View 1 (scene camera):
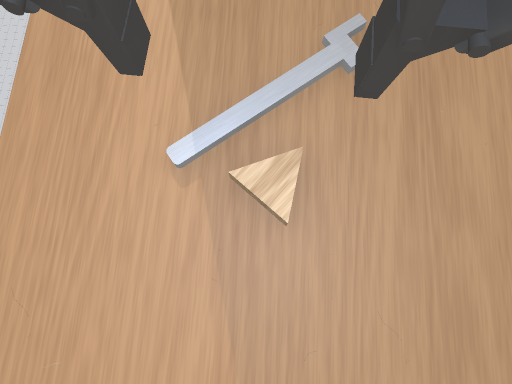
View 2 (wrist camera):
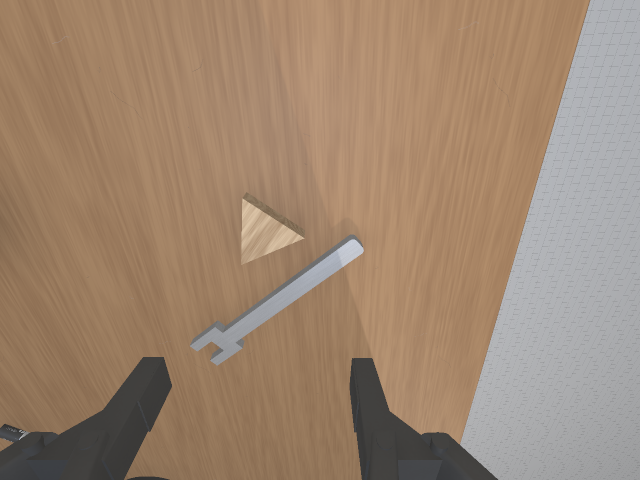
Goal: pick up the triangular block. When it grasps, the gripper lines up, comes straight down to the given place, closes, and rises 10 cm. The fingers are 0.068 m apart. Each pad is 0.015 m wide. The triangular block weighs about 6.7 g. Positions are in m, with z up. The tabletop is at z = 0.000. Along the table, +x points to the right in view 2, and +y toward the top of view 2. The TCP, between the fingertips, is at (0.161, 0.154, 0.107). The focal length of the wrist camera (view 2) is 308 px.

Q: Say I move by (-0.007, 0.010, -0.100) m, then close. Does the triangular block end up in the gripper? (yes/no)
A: yes
